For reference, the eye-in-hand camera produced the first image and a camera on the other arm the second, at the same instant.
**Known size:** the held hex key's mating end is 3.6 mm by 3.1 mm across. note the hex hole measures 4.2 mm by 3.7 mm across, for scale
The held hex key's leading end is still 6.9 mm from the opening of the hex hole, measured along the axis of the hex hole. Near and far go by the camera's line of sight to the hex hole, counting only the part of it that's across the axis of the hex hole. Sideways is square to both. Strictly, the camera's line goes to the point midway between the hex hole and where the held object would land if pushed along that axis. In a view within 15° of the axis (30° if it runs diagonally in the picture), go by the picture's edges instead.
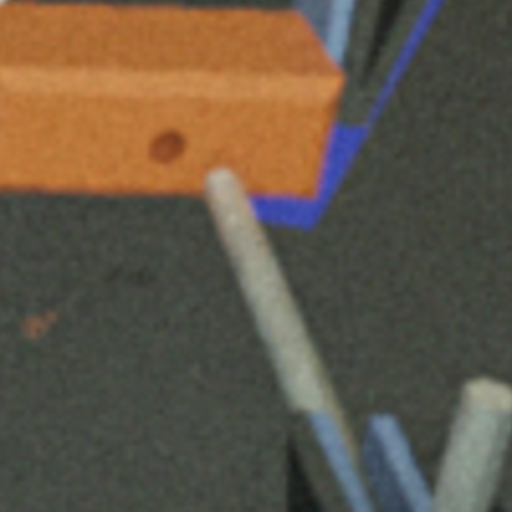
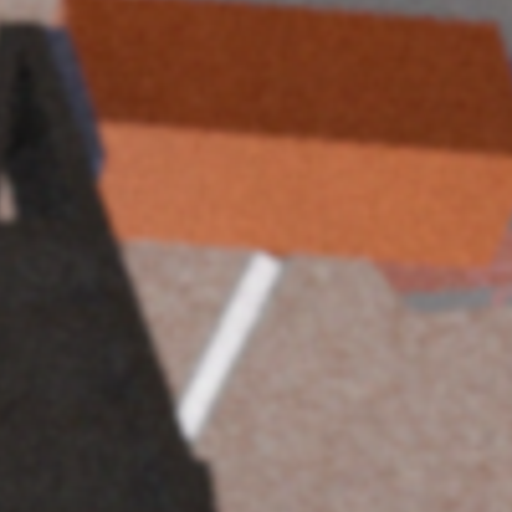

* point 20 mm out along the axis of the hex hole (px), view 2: (203, 330)
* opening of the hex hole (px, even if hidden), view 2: (255, 191)

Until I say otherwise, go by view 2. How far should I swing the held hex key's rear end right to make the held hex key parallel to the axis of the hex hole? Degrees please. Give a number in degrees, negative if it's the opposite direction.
3

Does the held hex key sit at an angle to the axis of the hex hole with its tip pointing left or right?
right
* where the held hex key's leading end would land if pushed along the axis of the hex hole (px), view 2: (295, 195)
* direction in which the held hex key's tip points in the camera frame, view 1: [-0.02, -0.46, 0.89]
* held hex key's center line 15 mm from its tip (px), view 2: (226, 344)
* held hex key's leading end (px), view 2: (276, 245)
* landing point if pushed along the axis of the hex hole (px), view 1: (200, 147)
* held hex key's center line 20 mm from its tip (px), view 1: (269, 299)
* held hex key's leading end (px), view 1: (220, 183)

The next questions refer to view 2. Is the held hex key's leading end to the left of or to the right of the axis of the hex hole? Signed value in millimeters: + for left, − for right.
-3.1

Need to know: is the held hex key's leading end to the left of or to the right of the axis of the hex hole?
right

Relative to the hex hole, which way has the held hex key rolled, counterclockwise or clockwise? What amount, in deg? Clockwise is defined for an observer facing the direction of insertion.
Hard to tell from this view: probably between 10 deg clockwise and 27 deg counterclockwise. A closer look or another angle would help.
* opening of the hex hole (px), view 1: (167, 147)
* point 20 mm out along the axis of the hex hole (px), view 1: (224, 255)

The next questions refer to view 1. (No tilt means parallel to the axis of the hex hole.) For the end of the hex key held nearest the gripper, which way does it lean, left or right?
left

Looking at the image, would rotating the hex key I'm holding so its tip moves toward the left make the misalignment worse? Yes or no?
No
